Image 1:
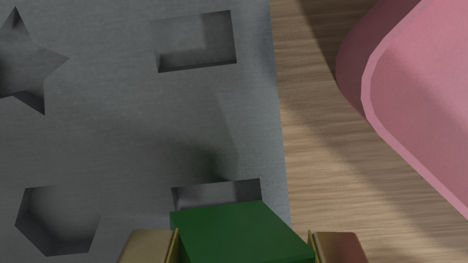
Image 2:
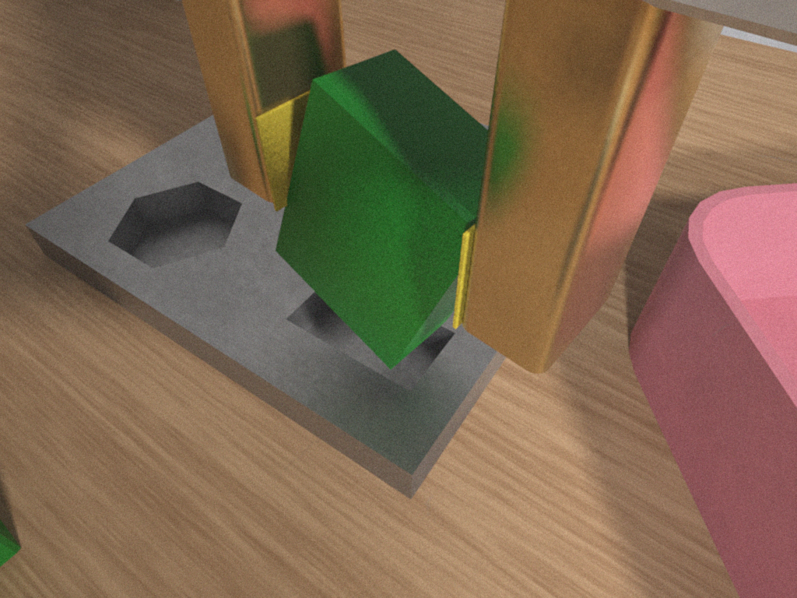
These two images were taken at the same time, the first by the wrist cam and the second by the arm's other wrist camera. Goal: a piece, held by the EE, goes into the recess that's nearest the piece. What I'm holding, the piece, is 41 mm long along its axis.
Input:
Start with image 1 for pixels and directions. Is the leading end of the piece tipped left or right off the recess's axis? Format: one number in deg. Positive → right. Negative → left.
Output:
-18.0
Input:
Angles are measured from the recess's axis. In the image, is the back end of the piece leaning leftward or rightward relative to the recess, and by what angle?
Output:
Rightward, 18.0°
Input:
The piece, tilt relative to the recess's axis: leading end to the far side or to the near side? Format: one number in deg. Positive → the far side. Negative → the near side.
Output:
8.1
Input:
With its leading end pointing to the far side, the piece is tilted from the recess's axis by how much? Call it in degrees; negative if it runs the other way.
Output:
8.1
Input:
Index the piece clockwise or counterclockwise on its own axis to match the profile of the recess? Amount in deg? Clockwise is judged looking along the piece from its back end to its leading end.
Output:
counterclockwise, 7.4°
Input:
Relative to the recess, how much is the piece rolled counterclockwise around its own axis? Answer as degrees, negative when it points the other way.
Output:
-7.4
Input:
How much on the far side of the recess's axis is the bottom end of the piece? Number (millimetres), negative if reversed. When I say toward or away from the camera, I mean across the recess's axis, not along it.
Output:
1.8
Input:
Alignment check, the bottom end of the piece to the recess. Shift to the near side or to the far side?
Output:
near side
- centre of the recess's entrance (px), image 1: [218, 204]
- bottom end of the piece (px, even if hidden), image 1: [216, 227]
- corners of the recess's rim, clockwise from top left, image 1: [170, 187], [259, 178], [264, 220], [178, 229]
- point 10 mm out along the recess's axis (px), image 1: [216, 217]
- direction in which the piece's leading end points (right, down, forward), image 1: [-0.30, -0.20, 0.93]
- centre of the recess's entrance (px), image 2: [369, 326]
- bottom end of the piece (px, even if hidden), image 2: [361, 288]
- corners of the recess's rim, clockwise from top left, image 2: [285, 319], [335, 271], [455, 333], [410, 391]
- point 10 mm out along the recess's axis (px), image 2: [367, 295]
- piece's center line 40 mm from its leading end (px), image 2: [433, 134]
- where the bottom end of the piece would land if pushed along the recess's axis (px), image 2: [364, 331]
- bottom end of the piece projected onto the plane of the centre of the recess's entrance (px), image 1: [218, 208]
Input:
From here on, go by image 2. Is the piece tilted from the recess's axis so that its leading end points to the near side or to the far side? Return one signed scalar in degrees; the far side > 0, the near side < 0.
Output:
10.3
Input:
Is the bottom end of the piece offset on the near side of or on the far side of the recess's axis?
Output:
near side
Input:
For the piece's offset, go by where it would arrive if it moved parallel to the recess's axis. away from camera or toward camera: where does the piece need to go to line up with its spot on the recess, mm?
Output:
away from camera, 1.4 mm
